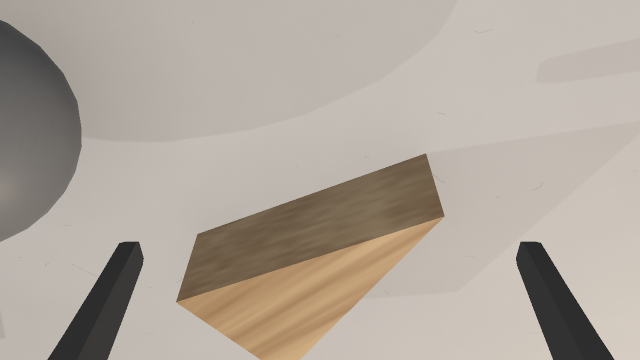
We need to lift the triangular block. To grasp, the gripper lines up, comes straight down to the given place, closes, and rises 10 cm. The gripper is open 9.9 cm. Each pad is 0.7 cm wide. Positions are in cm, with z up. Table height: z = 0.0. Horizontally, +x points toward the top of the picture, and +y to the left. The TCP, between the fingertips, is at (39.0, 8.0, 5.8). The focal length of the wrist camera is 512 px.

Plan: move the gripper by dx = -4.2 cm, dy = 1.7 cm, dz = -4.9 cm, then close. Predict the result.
It's held firmly, and lifts cleanly.

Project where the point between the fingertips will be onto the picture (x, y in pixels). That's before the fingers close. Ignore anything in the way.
(282, 244)
